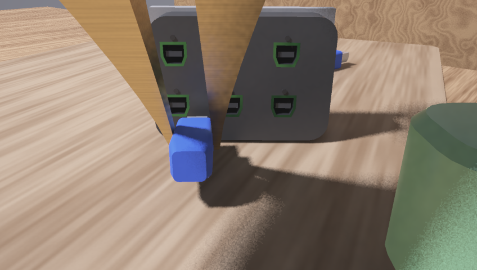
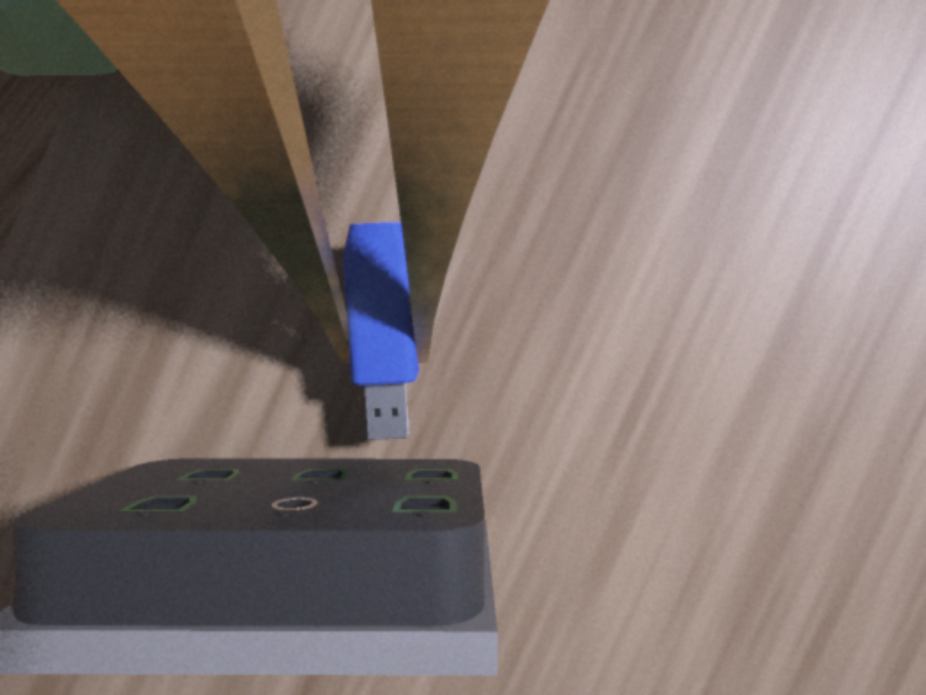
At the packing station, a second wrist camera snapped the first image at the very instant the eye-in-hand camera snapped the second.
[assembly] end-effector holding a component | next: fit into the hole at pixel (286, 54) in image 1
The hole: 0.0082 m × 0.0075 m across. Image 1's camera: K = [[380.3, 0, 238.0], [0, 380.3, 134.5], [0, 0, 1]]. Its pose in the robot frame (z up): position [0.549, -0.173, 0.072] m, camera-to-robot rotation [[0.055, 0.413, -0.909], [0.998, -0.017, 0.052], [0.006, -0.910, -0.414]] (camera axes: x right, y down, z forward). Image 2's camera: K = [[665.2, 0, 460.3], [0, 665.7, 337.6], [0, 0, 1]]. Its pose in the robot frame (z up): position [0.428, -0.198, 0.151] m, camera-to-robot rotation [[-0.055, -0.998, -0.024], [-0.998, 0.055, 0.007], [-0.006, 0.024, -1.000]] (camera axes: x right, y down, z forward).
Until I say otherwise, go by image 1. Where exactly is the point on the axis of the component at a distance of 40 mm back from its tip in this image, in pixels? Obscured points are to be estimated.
(190, 162)
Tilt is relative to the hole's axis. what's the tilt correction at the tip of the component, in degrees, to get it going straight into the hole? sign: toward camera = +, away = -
+6°
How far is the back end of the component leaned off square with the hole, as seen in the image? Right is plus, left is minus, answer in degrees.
3°
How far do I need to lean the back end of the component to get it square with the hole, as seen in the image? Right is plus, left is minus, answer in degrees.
-3°
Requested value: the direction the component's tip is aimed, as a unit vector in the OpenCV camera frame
[-0.04, -0.31, 0.95]
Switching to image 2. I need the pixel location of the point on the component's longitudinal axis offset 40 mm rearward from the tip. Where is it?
(378, 242)
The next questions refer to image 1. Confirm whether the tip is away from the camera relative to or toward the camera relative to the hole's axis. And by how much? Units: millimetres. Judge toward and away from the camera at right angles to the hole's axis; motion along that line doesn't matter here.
away, 26.0 mm
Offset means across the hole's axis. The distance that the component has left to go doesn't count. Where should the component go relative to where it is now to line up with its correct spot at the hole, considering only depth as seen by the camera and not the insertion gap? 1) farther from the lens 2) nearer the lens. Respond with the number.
2
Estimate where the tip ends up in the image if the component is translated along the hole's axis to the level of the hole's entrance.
(199, 118)
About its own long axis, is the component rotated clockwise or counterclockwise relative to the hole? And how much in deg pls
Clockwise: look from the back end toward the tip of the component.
0°
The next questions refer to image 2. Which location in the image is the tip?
(389, 434)
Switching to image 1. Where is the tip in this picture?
(197, 124)
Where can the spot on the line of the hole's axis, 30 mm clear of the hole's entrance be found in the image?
(296, 75)
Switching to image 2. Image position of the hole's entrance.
(163, 503)
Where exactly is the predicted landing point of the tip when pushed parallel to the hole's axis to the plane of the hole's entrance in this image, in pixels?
(389, 468)
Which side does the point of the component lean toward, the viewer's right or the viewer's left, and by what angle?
The viewer's right, 4°
